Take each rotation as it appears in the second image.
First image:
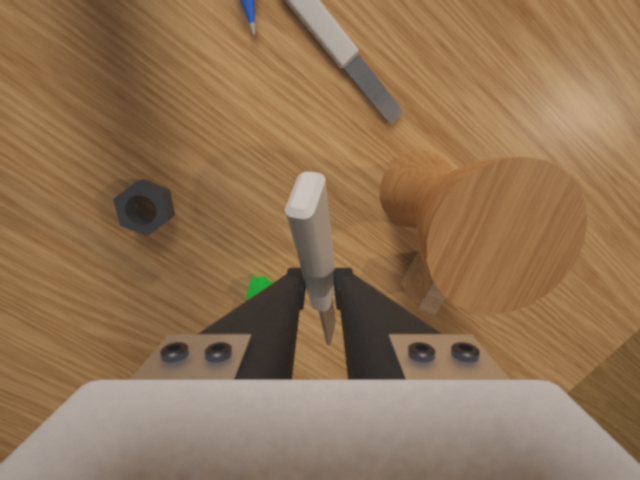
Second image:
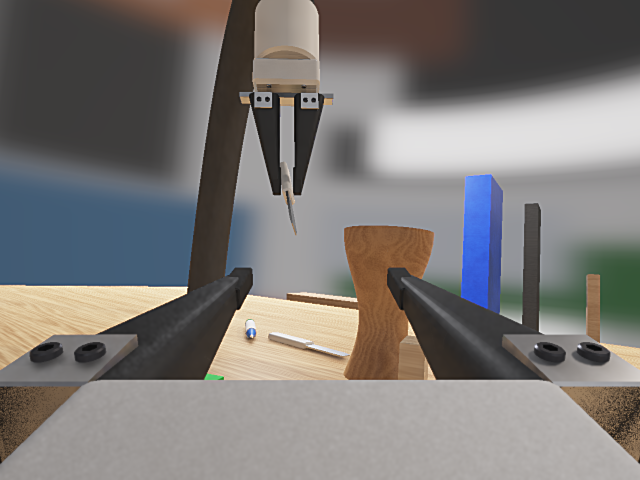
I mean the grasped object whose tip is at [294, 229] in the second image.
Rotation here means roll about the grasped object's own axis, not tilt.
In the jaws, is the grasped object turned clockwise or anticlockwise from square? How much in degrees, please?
Anticlockwise, 15°
